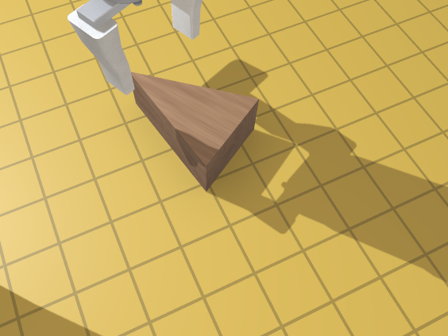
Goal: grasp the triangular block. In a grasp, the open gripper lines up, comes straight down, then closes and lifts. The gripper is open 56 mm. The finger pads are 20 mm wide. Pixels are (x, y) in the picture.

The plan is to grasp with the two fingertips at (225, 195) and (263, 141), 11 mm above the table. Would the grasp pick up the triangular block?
No
